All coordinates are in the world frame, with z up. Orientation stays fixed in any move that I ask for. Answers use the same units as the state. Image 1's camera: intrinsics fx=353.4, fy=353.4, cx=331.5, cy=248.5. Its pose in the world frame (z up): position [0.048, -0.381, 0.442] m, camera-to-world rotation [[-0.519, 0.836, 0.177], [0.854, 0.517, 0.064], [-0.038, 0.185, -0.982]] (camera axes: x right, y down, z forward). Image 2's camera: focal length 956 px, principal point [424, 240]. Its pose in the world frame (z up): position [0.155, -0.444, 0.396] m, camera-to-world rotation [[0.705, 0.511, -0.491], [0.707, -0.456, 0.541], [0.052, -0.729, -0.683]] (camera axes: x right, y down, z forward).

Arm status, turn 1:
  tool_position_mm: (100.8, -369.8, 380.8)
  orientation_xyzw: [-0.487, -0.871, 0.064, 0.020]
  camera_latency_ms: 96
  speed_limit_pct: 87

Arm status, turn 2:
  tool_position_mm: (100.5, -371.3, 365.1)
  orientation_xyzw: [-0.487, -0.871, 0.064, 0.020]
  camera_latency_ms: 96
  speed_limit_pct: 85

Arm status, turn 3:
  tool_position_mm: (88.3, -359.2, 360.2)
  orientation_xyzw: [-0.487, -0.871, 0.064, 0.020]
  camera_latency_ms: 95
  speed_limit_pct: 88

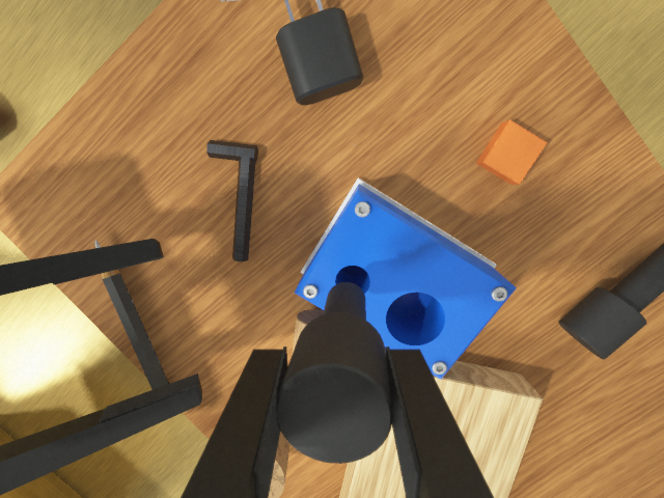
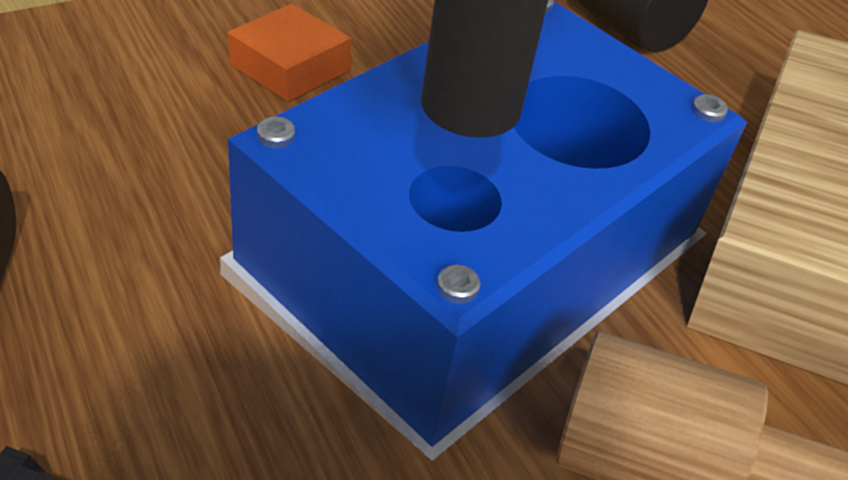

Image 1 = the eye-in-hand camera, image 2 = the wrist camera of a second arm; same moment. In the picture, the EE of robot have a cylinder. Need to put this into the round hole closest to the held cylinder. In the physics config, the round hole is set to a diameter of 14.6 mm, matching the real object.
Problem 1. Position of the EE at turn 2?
(100.5, -371.3, 365.1)

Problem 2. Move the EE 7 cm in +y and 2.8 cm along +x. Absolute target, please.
(116.3, -289.2, 360.2)

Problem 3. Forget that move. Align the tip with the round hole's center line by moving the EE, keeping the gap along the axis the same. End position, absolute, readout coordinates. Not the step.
(87.5, -357.6, 360.3)
